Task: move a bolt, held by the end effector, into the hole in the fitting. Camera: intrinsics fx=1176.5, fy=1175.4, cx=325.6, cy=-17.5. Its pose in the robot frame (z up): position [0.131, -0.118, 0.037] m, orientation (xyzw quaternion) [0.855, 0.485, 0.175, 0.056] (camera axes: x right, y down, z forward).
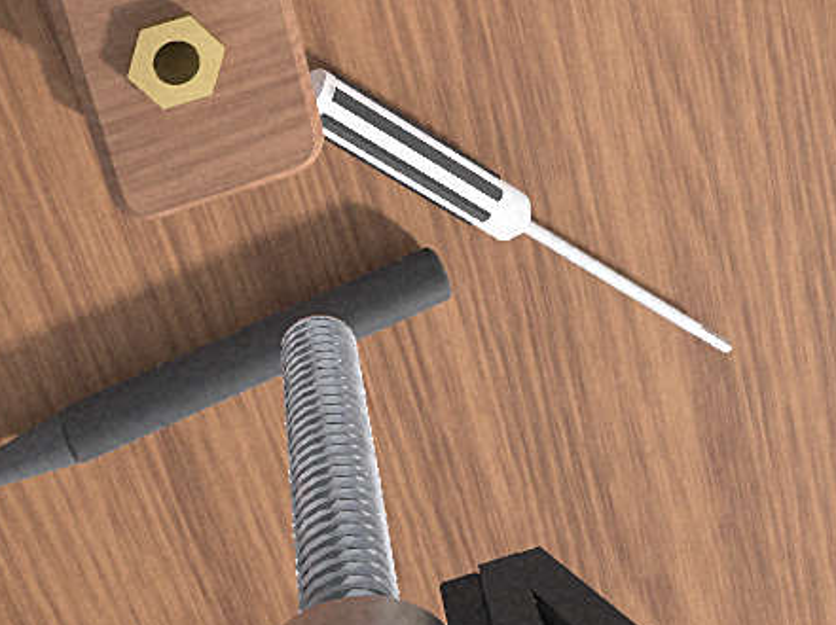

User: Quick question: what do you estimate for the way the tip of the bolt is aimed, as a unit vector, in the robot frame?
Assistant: [0.02, 0.18, -0.98]
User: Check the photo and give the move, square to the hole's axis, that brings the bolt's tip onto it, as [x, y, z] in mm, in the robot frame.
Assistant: [-0.5, -2.3, 0.0]
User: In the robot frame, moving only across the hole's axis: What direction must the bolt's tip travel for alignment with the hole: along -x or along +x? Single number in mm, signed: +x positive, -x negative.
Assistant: -0.5
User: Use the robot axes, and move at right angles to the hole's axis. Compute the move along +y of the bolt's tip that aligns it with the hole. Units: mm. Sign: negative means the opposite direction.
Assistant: -2.3
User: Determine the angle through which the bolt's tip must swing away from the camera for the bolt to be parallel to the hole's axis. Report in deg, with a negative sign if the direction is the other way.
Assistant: +1
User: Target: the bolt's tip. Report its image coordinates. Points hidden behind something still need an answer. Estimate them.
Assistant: (318, 345)
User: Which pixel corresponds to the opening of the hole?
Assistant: (176, 62)
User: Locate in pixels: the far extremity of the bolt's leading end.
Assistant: (329, 373)
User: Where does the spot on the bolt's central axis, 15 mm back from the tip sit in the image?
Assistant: (335, 489)
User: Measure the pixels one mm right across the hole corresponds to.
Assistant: 7.7
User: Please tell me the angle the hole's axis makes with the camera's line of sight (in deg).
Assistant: 21
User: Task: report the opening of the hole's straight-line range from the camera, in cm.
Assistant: 15.6 cm
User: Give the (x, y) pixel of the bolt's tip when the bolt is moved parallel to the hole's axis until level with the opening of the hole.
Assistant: (193, 56)
